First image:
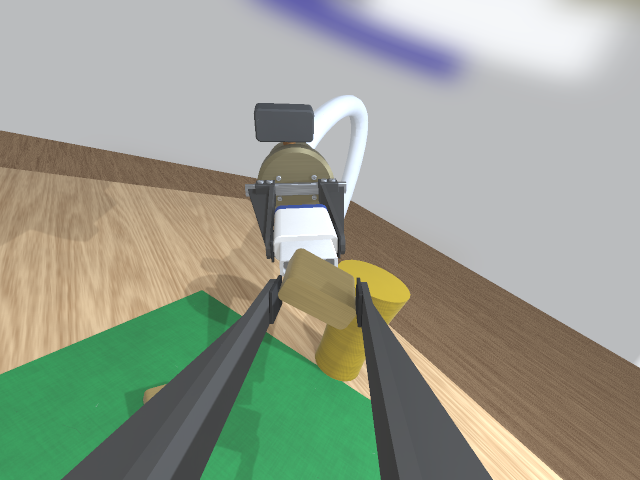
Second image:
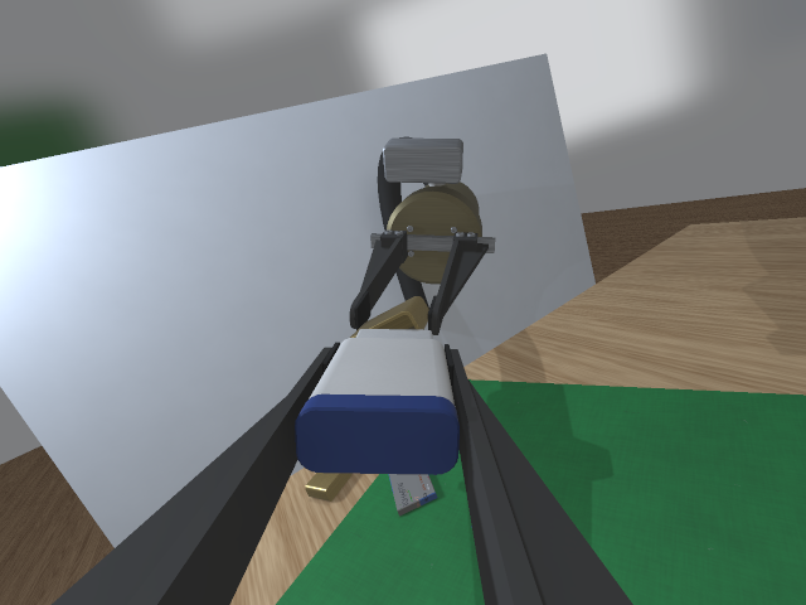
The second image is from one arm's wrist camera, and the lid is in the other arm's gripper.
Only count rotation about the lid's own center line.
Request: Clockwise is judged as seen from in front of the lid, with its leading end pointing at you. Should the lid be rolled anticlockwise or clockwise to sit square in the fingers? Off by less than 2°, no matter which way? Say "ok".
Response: Clockwise

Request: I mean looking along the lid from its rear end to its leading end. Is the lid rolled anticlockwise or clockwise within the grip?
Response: Clockwise
